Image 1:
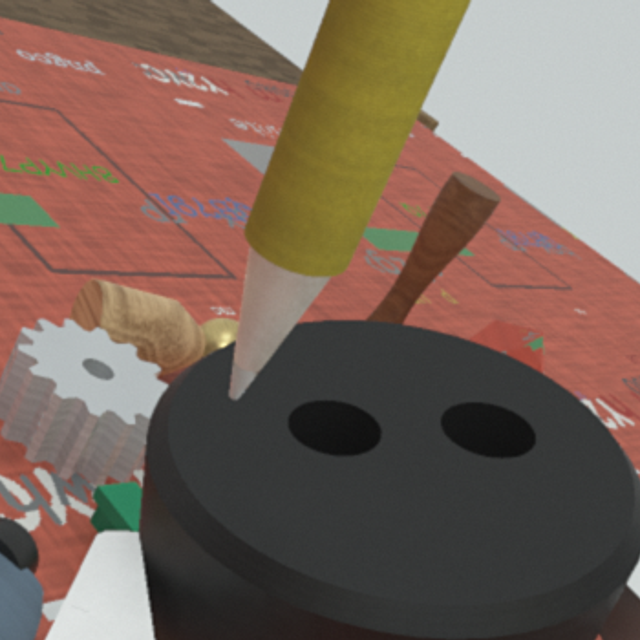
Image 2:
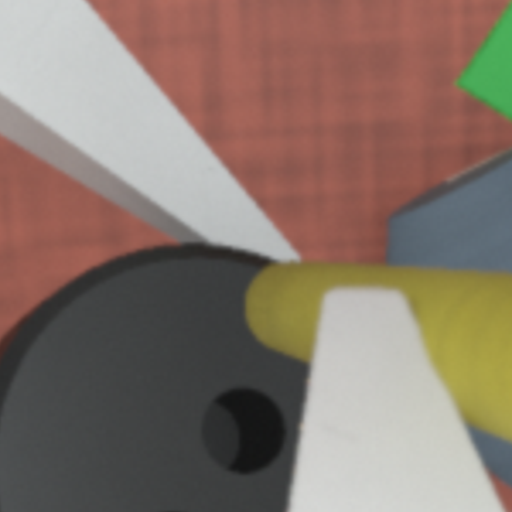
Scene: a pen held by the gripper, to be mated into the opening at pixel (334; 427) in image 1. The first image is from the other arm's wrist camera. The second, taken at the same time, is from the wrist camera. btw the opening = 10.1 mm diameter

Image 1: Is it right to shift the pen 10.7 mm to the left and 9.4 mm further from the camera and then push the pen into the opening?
Not yet. That move goes the wrong way. Swing the pen's back end 12 degrees to the left, pivoting on its leading end. Move the pen 10.7 mm to the right and 9.4 mm further from the camera. Then slide it straight in.
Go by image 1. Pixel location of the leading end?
[233, 396]
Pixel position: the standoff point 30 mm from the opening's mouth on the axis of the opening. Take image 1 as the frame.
[399, 156]
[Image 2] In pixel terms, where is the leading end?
[269, 301]
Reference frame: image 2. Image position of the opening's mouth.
[243, 430]
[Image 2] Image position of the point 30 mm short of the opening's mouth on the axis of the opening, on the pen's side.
[320, 415]
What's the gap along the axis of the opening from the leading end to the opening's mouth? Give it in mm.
8.3 mm
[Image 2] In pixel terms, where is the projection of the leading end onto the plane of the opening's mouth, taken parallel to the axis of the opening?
[250, 309]
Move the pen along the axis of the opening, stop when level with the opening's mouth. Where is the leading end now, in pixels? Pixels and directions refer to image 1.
[223, 462]
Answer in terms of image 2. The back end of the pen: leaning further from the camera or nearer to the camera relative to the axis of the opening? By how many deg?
10 degrees nearer
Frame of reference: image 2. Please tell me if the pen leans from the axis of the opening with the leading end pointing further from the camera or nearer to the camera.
further
